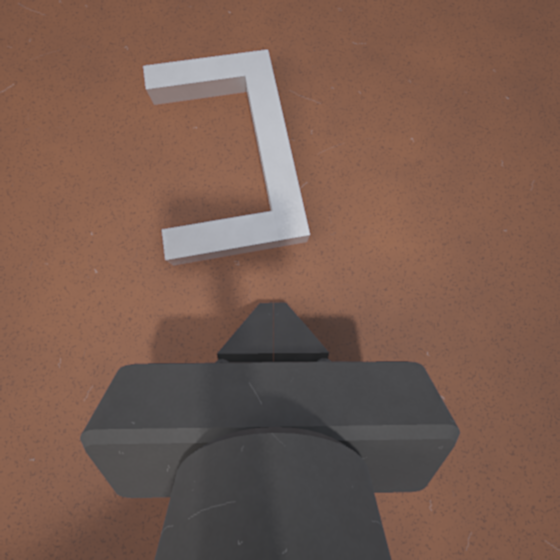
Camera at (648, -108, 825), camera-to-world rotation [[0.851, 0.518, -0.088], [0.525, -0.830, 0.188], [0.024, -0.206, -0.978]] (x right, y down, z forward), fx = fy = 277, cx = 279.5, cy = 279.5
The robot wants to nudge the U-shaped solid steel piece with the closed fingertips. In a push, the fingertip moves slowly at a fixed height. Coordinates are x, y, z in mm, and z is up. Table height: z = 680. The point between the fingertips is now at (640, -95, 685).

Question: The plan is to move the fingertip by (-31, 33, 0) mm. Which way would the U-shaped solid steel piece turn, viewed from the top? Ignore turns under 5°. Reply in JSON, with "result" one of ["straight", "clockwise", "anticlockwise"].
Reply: {"result": "straight"}

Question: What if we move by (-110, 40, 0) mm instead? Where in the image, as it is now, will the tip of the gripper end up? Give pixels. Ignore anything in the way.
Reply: (145, 146)

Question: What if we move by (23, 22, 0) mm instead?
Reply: (333, 295)
